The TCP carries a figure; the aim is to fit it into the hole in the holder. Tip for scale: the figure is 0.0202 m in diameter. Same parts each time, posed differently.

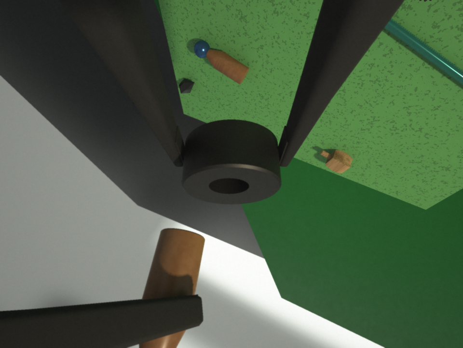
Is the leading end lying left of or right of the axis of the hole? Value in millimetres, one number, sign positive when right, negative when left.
-21
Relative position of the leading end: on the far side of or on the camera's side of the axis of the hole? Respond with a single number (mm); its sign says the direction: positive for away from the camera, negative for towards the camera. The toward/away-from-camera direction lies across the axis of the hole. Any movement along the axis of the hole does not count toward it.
-3
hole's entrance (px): (229, 186)

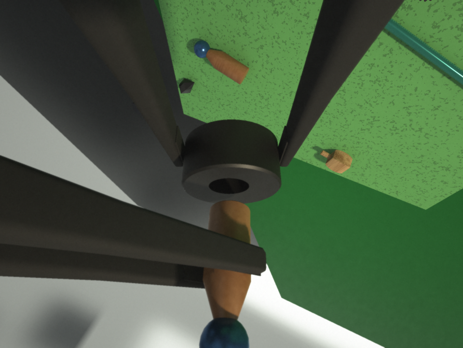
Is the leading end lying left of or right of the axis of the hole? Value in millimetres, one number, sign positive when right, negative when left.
1
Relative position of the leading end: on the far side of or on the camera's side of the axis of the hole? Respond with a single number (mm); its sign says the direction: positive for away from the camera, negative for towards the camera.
2
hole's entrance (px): (229, 186)
